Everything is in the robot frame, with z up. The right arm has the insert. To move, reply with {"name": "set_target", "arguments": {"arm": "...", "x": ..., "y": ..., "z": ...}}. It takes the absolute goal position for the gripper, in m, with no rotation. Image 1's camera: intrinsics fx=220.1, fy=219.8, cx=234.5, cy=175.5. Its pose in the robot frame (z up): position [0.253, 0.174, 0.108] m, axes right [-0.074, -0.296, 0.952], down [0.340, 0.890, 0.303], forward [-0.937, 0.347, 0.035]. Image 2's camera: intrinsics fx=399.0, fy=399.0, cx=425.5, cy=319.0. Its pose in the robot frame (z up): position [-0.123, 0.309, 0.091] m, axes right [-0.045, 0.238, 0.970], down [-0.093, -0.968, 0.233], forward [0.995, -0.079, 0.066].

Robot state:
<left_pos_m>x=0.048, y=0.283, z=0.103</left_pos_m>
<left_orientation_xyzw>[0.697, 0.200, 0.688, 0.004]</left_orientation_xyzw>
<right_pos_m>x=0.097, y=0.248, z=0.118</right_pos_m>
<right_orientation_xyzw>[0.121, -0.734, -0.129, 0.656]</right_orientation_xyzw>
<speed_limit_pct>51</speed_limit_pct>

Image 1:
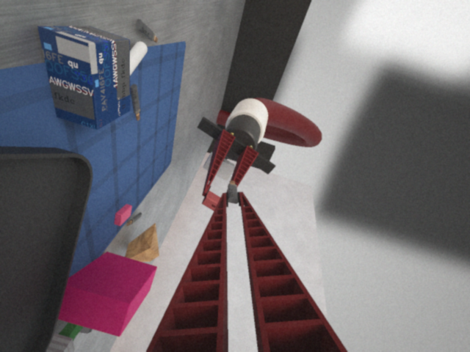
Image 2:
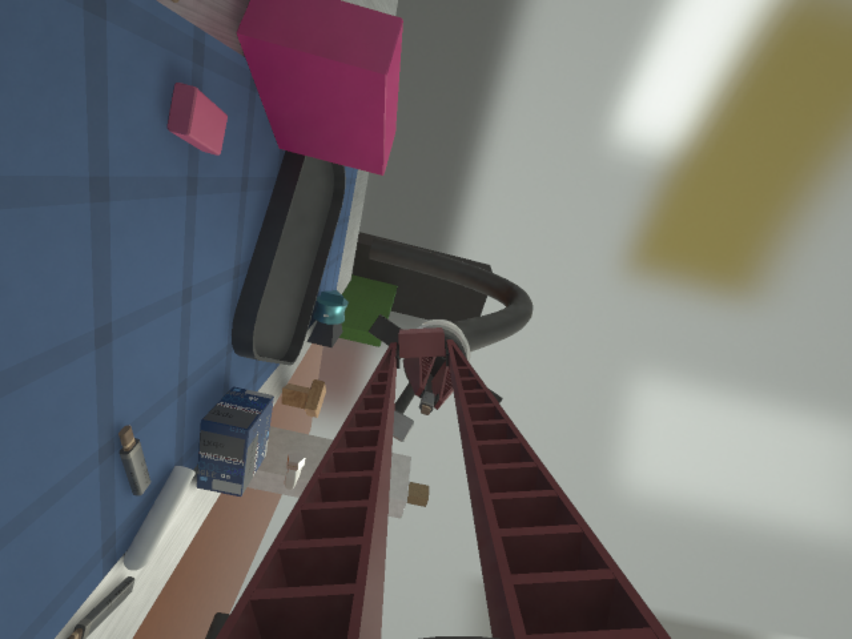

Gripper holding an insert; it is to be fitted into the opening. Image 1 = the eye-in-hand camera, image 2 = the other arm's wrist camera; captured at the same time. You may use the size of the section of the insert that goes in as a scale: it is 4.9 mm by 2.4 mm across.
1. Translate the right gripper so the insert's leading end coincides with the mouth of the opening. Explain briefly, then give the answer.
Now at x=0.097, y=0.248, z=0.118
Move by x=-0.016, y=0.038, z=-0.010
x: 0.097 - 0.016 = 0.081
y: 0.248 + 0.038 = 0.286
z: 0.118 - 0.010 = 0.108
=> {"name": "set_target", "arguments": {"arm": "right", "x": 0.081, "y": 0.286, "z": 0.108}}

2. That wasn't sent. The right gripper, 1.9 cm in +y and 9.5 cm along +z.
{"name": "set_target", "arguments": {"arm": "right", "x": 0.097, "y": 0.267, "z": 0.213}}
